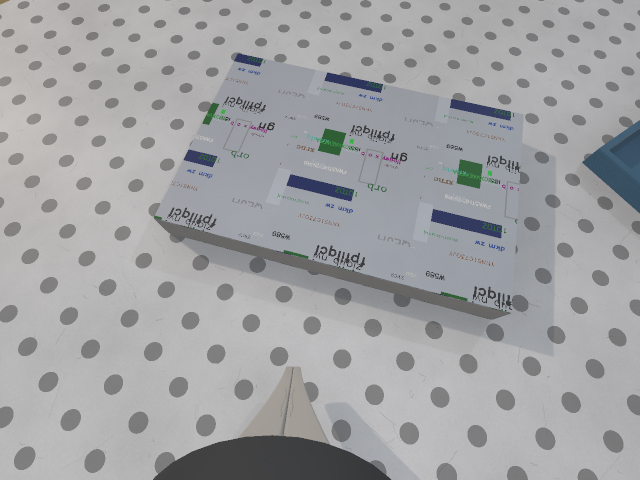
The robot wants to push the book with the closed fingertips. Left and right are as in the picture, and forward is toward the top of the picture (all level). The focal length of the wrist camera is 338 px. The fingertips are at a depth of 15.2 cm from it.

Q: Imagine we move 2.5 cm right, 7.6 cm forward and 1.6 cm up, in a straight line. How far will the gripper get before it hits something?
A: All the way

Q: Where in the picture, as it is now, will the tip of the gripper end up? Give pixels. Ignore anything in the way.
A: (347, 203)

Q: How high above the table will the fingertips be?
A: 3.1 cm

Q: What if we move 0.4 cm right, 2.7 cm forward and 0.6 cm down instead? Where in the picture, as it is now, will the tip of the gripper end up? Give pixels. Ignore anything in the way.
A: (303, 313)
